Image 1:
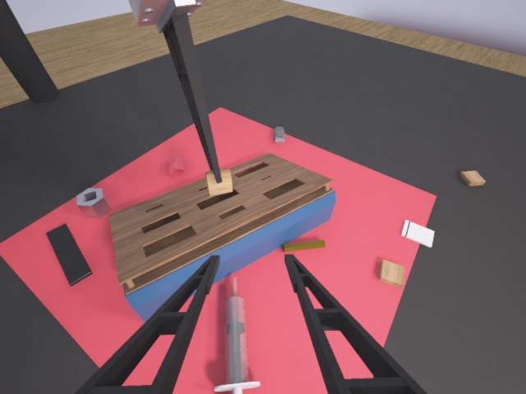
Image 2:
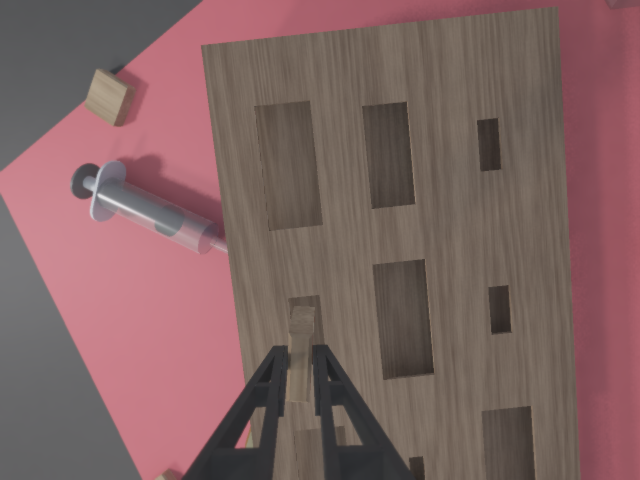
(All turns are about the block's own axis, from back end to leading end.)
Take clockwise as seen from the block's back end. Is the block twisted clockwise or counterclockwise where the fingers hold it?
Clockwise
